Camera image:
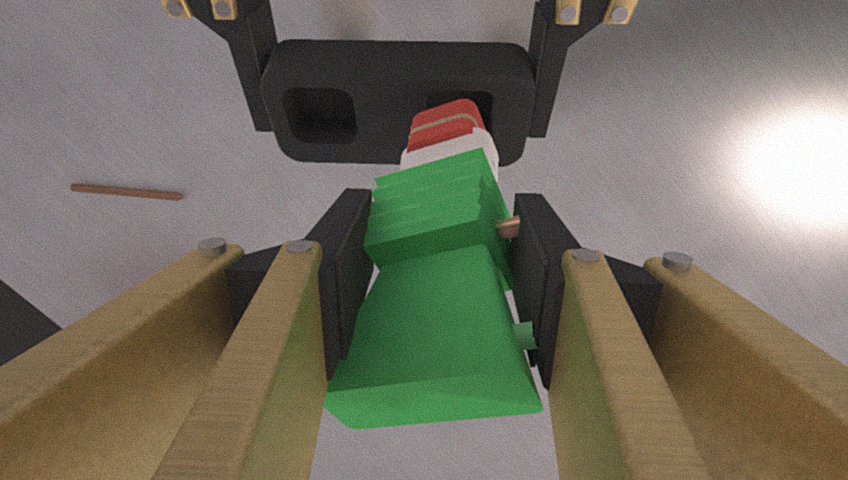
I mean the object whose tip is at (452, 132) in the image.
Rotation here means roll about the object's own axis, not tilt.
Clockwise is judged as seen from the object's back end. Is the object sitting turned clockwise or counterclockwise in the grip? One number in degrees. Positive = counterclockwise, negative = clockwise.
23
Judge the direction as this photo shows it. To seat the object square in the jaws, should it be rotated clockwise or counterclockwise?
Clockwise
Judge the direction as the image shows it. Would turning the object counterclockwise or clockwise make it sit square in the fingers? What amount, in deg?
Clockwise, 23°
